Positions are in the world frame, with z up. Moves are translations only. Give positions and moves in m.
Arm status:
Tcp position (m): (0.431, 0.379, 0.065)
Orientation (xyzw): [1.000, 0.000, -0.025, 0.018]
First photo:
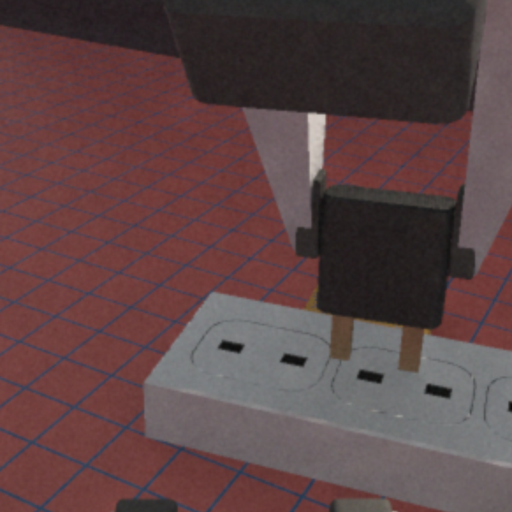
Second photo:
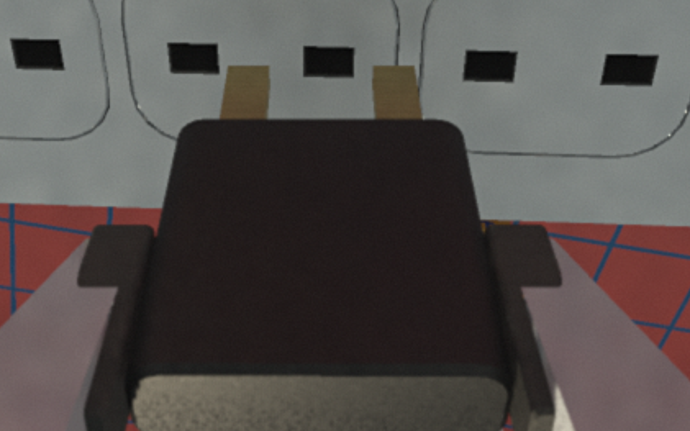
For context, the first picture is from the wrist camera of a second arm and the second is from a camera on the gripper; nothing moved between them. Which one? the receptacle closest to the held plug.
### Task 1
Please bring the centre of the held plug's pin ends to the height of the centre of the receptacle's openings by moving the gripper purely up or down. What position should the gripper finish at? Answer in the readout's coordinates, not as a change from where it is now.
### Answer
(0.431, 0.379, 0.058)
